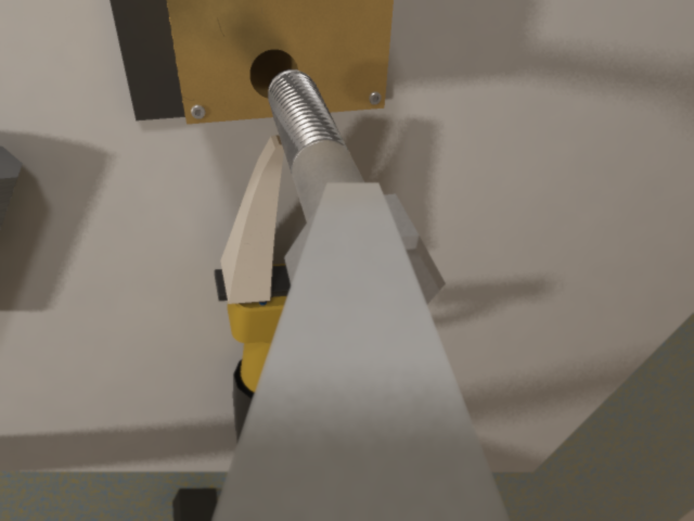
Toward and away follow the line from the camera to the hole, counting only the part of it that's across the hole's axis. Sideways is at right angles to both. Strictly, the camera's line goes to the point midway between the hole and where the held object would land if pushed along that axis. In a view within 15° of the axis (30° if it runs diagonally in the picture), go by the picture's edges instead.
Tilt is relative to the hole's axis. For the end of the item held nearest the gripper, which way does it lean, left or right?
left

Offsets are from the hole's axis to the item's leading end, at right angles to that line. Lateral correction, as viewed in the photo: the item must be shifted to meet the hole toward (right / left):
Left

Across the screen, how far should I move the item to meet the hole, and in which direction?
2 mm to the left

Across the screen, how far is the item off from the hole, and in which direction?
2 mm to the right
